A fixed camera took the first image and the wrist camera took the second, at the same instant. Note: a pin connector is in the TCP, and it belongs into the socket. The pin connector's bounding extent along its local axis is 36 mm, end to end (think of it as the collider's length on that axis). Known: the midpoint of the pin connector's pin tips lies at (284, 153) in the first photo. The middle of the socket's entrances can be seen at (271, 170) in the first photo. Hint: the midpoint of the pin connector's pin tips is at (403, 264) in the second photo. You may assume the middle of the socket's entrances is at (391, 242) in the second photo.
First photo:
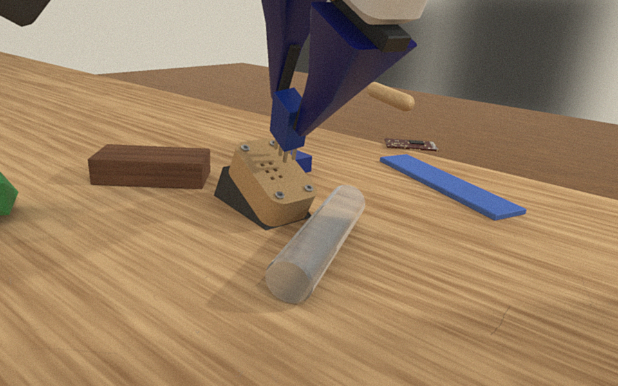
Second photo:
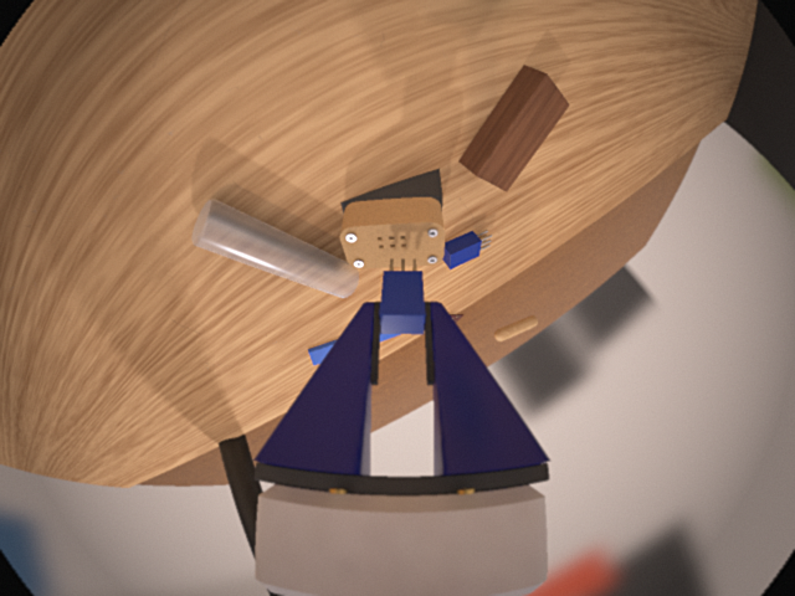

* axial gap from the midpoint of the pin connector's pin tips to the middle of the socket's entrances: 6.0 mm

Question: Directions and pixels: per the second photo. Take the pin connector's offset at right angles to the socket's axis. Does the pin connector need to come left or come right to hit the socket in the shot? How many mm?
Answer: Left, 5.1 mm

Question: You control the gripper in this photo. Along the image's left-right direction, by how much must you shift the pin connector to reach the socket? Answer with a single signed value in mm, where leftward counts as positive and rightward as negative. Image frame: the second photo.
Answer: +5.1 mm
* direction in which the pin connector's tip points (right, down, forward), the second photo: [0.02, -0.70, 0.71]
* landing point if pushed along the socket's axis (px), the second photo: (403, 254)
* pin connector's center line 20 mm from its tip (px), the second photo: (402, 295)
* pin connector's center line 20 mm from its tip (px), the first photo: (288, 125)
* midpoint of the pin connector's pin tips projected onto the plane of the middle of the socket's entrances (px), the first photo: (281, 162)

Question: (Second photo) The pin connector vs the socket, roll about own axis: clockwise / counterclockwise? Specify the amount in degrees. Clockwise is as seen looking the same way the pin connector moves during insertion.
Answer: clockwise, 4°
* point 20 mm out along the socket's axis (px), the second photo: (391, 278)

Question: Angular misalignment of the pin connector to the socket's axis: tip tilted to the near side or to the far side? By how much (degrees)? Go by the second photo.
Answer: far side, 13°

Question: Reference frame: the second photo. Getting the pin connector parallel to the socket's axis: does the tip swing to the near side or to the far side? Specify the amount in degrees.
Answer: near side, 13°

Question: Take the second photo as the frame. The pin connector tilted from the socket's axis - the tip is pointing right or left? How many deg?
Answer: right, 1°

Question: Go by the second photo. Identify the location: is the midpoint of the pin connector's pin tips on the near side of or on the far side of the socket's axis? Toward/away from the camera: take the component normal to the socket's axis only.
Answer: far side

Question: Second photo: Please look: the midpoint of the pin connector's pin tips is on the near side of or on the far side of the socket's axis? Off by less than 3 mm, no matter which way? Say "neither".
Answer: far side

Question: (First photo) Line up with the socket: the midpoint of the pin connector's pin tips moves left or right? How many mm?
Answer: left, 3.1 mm

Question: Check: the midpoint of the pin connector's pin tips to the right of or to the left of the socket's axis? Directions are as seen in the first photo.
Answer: right

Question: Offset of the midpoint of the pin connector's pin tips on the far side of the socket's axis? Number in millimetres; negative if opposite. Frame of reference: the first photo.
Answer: 9.3

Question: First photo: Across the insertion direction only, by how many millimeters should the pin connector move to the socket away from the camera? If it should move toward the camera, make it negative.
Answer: -9.3 mm

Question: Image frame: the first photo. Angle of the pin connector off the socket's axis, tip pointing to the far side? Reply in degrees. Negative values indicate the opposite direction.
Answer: 10

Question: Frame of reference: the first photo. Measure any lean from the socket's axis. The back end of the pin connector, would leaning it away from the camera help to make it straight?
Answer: Yes
